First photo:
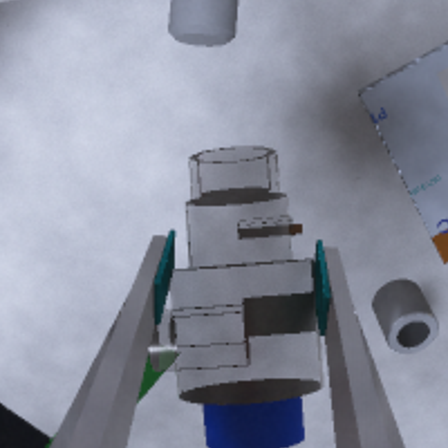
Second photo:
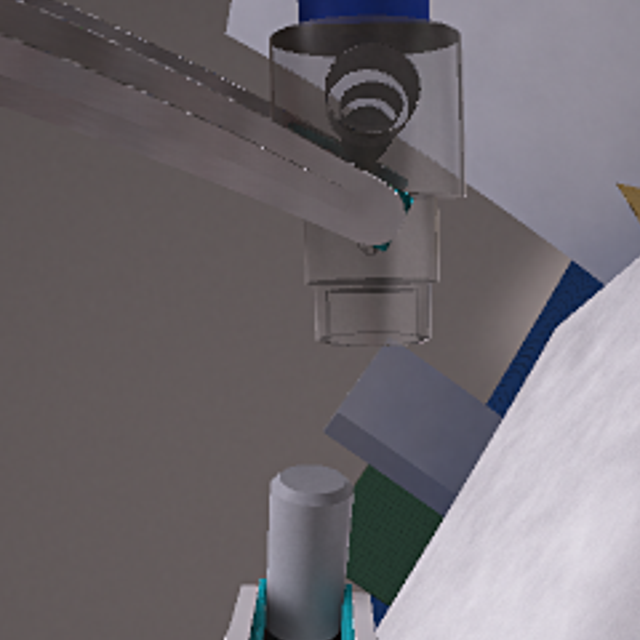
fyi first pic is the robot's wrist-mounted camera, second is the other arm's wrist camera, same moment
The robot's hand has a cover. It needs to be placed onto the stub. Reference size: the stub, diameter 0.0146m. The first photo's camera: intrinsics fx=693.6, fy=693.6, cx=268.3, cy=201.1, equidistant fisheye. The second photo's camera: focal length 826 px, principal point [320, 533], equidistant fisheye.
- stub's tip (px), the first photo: [201, 40]
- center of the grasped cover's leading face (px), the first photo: [232, 155]
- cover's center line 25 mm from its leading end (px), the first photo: [241, 268]
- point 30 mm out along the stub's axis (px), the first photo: [190, 180]
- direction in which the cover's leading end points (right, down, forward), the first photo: [-0.08, -0.99, 0.11]
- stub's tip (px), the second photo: [312, 478]
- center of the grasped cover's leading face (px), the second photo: [373, 338]
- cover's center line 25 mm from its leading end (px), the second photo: [369, 192]
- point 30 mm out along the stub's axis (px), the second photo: [323, 309]
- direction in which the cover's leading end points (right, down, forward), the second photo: [0.03, 0.93, 0.36]
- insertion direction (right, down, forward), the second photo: [-0.06, 0.87, 0.49]
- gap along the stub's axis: 23.6 mm
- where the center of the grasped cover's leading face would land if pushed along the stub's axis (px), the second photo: [361, 463]
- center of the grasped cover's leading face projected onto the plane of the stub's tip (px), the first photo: [240, 51]
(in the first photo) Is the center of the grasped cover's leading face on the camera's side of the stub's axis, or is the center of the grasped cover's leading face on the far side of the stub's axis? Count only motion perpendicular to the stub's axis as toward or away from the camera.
far side
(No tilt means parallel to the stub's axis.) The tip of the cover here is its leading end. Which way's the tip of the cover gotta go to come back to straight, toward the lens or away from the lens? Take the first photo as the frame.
Toward
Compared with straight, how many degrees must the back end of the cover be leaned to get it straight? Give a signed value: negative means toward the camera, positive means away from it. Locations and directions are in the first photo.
+7°
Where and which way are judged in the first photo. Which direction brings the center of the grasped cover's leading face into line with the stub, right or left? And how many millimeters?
8.7 mm left
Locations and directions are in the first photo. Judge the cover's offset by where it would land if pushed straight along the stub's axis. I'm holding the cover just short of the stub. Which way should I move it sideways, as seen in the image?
Left.
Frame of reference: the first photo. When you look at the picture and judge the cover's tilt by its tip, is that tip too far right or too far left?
The tip is too far left.
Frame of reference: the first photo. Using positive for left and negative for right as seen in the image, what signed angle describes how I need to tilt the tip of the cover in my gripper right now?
-8°
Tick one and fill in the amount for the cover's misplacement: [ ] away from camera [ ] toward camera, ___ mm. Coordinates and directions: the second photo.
Away from camera, 8.0 mm
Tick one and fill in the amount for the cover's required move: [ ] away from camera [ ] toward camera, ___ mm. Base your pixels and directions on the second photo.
Toward camera, 8.0 mm
